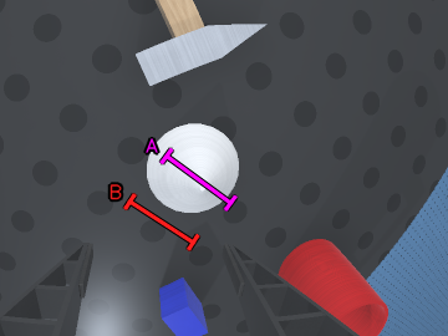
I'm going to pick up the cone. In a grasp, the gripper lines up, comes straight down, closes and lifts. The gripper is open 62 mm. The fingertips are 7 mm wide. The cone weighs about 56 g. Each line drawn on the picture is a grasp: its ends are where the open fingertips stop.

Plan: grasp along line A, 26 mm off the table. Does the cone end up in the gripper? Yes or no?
No
